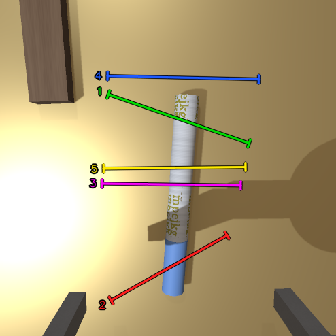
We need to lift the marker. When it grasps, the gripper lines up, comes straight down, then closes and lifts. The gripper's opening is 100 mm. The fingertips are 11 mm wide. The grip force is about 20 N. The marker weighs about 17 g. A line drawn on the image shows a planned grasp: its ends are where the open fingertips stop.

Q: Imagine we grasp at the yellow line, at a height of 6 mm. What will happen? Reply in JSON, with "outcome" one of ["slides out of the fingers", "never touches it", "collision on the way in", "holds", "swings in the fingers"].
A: {"outcome": "holds"}
